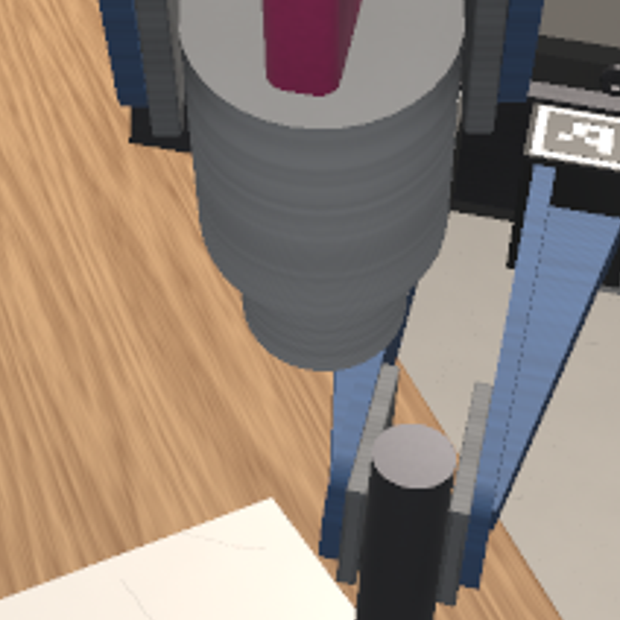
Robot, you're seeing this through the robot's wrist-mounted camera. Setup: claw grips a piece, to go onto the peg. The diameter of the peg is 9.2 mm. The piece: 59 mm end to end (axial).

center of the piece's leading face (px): (324, 298)
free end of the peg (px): (414, 455)
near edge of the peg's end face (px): (411, 488)
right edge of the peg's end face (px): (456, 460)
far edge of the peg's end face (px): (416, 423)
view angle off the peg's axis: 42.3 degrees
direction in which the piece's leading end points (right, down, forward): [0.01, 0.63, 0.78]
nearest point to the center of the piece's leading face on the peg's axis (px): (437, 261)
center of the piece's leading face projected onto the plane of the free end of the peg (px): (309, 494)
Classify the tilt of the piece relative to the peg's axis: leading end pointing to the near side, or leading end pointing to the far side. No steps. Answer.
far side
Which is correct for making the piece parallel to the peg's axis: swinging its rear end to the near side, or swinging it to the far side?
far side
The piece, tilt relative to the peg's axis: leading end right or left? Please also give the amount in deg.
1.8 degrees right
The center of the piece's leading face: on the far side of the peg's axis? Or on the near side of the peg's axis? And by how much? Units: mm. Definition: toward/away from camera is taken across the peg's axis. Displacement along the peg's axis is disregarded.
7.1 mm to the near side
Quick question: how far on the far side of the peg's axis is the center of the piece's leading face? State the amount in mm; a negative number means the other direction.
-7.1
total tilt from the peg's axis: 17.0 degrees
